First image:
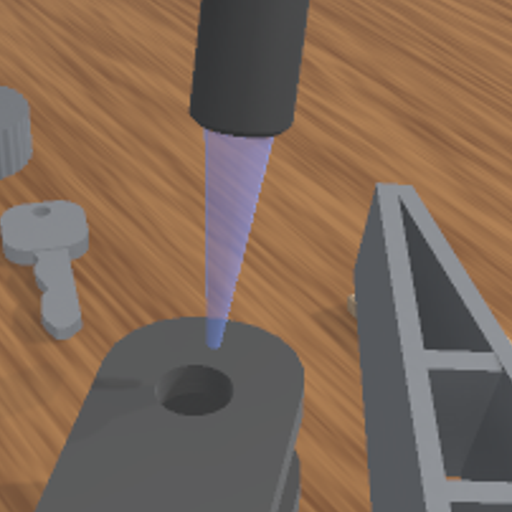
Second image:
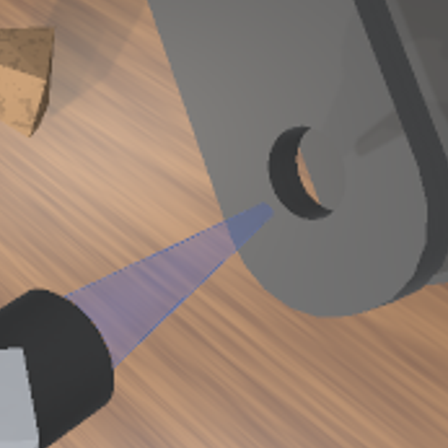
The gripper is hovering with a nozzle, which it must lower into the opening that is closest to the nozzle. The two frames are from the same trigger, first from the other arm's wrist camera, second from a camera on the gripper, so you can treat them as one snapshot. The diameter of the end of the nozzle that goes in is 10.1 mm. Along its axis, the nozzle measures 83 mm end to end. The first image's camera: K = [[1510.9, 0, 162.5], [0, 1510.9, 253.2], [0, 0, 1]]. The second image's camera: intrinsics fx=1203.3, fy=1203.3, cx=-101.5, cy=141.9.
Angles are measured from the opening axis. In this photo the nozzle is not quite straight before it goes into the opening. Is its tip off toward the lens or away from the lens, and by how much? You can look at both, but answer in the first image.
Toward the lens, 13°

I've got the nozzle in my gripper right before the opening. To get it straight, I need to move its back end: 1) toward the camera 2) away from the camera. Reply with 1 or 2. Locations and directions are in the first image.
1

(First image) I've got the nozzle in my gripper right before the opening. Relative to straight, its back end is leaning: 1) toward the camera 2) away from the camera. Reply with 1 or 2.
2

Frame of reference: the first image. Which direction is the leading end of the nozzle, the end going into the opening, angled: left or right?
left

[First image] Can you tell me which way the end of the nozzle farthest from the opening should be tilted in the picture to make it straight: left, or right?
Left

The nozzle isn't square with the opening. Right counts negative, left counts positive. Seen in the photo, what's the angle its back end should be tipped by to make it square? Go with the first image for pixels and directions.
7°

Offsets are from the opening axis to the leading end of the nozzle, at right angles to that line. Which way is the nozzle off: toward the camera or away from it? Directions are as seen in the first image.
Away from the camera, 2.5 mm.

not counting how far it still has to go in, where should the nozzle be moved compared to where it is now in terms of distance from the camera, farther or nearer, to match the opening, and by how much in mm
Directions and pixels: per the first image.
nearer, 2.5 mm

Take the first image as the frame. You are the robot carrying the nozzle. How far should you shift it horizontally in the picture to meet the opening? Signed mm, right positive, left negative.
-2.9 mm

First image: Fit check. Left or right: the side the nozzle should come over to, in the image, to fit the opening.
Left
